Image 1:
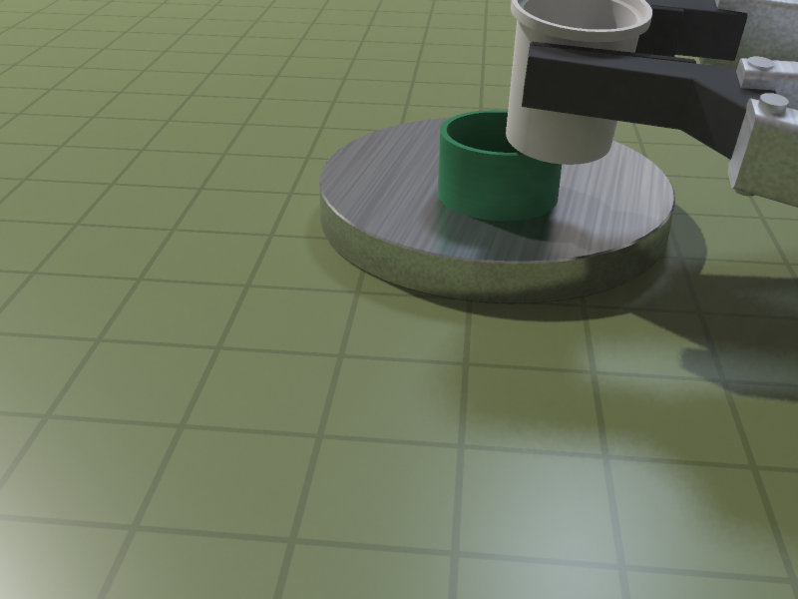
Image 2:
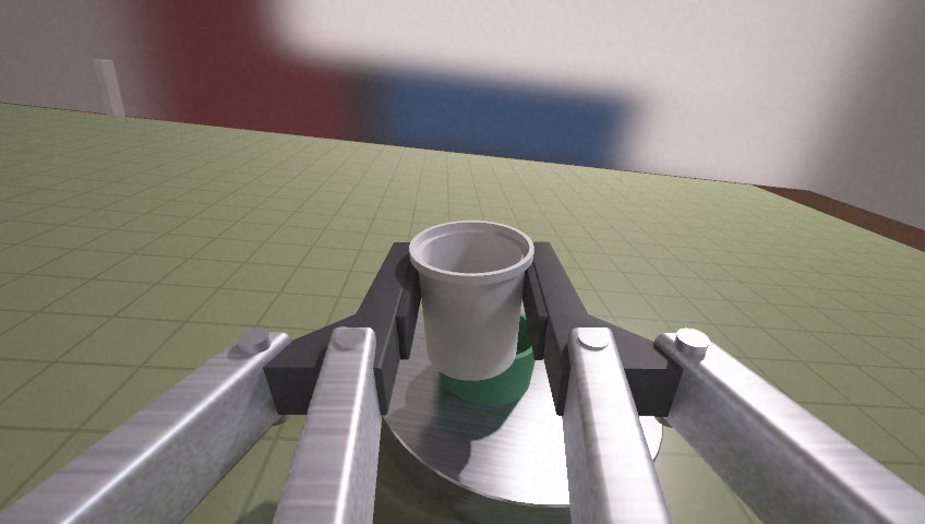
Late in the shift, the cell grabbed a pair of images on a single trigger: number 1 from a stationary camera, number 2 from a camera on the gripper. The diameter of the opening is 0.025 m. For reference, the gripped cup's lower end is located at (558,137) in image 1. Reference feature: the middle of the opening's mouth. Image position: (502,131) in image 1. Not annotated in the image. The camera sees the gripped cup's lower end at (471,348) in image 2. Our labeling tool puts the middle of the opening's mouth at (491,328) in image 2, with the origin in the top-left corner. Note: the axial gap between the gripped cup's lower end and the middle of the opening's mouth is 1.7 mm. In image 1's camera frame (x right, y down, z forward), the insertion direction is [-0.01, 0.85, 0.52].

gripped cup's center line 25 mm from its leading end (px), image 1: (577,25)
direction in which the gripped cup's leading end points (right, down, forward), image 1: [-0.05, 0.78, 0.62]
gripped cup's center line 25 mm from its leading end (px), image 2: (471,262)
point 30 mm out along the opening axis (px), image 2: (508,230)
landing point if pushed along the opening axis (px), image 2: (470,353)
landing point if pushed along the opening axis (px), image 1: (557,145)
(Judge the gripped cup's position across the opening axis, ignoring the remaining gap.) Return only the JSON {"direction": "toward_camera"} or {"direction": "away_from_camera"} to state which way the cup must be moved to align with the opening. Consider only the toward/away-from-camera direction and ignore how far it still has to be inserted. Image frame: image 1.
{"direction": "away_from_camera"}
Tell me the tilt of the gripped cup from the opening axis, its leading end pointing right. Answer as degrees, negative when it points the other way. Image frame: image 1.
-3.1
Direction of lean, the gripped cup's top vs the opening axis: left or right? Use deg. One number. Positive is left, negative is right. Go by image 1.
-3.1
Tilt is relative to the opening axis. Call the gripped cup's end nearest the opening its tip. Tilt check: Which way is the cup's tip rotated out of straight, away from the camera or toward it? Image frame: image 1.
The tip is rotated 7.1° away from the camera.
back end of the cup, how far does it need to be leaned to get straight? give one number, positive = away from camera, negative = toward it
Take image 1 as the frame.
+7.1°
